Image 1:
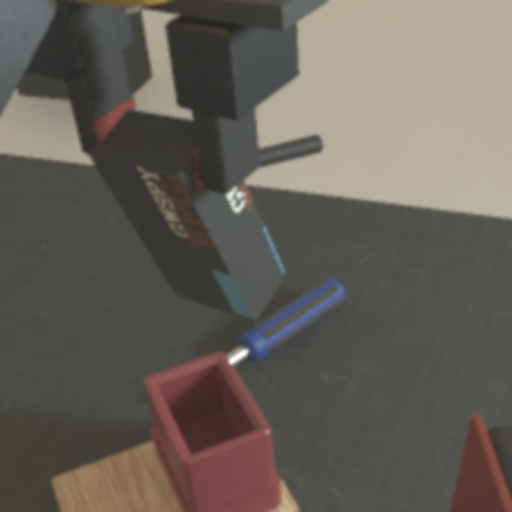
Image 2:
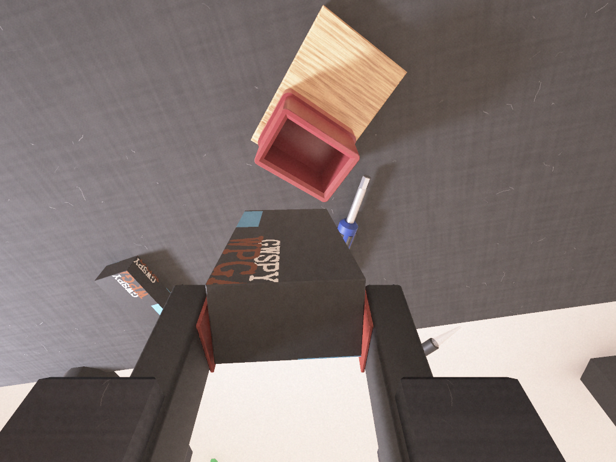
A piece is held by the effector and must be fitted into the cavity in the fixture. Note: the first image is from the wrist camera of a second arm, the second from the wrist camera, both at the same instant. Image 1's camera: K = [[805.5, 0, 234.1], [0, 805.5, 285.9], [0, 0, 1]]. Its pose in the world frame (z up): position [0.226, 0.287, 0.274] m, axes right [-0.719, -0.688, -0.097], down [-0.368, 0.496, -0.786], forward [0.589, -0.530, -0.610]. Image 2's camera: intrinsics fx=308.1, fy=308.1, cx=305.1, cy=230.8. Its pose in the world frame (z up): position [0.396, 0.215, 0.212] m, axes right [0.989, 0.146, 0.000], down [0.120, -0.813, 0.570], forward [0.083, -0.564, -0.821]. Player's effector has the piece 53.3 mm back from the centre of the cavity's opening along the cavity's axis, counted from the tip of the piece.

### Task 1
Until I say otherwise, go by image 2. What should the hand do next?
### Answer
Tilt the piece's back end 3 deg to the left and 18 deg away from the viewer, pivoting on its leading end. Twist it 32 deg clockwise, as seen from its back end. Shift the piece 8.8 mm to the right and 14.2 mm toward the viewer. Then push it straight in.
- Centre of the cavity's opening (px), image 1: [204, 403]
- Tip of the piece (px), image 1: [229, 286]
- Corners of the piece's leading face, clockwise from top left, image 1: [206, 253], [286, 275], [255, 322], [175, 296]
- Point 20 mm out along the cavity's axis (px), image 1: [197, 366]
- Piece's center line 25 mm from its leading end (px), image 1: [206, 241]
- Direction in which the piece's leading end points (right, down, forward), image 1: [0.32, 0.60, 0.73]
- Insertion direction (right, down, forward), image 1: [0.10, 0.79, 0.61]
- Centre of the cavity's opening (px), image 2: [306, 159]
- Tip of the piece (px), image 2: [286, 232]
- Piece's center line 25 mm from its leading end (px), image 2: [286, 251]
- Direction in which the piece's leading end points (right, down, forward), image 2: [-0.06, -0.30, 0.95]
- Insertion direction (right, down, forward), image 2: [0.00, -0.57, 0.82]
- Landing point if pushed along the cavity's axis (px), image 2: [291, 181]
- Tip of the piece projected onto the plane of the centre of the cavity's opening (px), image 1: [243, 390]
